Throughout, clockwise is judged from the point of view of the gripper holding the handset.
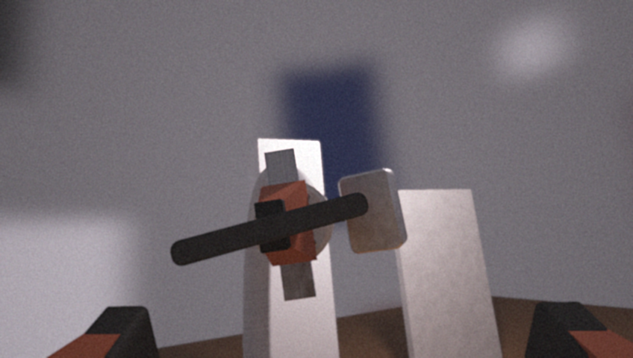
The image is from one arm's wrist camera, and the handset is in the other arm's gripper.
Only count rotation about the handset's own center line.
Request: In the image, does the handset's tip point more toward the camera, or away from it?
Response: Toward
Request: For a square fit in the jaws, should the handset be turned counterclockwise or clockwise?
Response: Counterclockwise
